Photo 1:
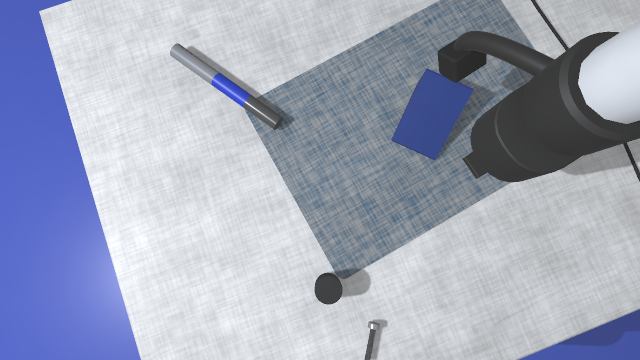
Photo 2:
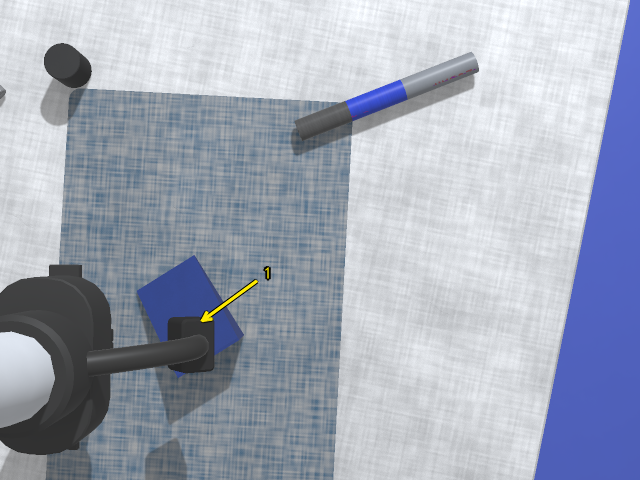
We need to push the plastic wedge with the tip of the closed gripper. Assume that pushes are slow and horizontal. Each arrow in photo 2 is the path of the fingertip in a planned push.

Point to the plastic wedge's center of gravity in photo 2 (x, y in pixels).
(195, 325)
